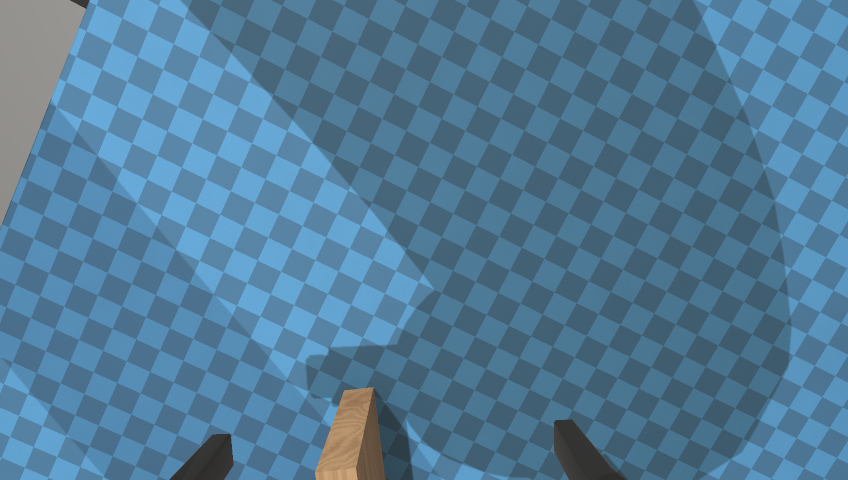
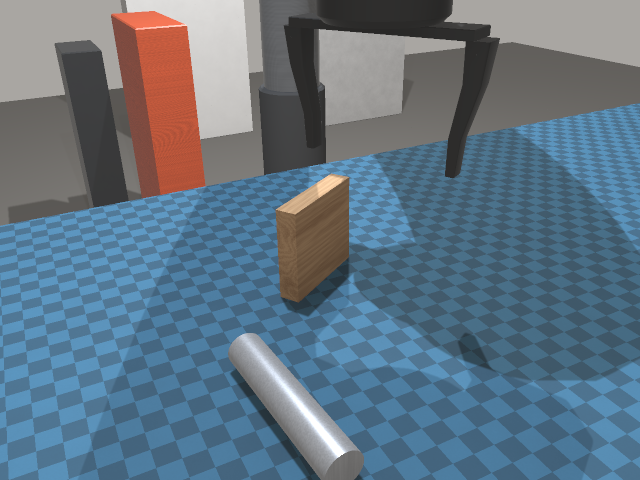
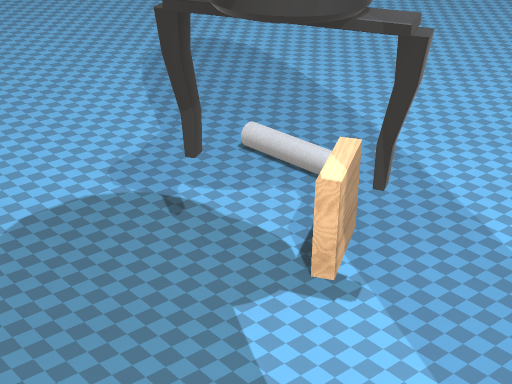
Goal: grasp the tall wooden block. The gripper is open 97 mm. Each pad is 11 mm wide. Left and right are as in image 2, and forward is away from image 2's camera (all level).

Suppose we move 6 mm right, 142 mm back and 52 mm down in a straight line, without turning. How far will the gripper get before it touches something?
About 40 mm
